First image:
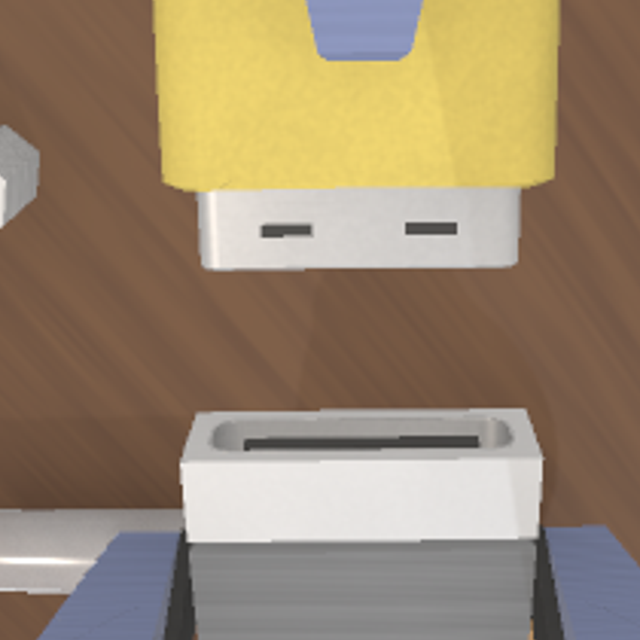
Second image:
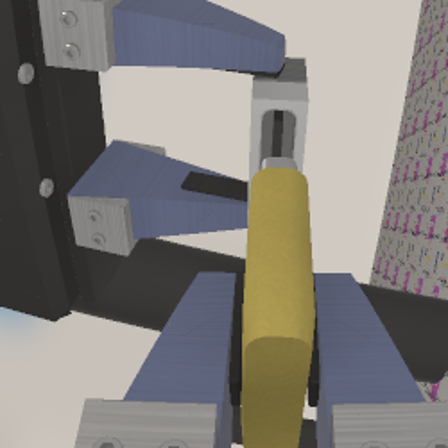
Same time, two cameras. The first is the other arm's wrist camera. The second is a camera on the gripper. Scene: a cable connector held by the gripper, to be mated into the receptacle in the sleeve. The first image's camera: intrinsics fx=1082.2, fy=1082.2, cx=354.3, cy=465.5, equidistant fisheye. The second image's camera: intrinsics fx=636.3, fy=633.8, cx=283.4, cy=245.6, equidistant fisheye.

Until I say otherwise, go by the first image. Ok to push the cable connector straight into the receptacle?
Yes. It's lined up and straight, so push it straight in.
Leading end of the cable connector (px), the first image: (359, 258)
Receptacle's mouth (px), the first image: (361, 434)
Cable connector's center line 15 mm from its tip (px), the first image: (357, 101)
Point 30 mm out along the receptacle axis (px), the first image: (357, 135)
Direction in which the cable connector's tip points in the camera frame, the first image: [0.01, 0.90, 0.44]
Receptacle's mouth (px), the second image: (275, 167)
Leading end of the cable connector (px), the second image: (275, 217)
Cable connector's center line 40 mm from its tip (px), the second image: (274, 373)
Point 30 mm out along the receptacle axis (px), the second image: (275, 255)
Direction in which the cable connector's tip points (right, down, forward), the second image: [0.00, -0.66, 0.75]
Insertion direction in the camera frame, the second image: [-0.01, -0.66, 0.75]
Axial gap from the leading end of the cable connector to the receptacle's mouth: 18 mm
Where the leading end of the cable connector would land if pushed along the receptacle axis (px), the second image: (276, 167)
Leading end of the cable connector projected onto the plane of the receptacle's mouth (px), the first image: (361, 433)
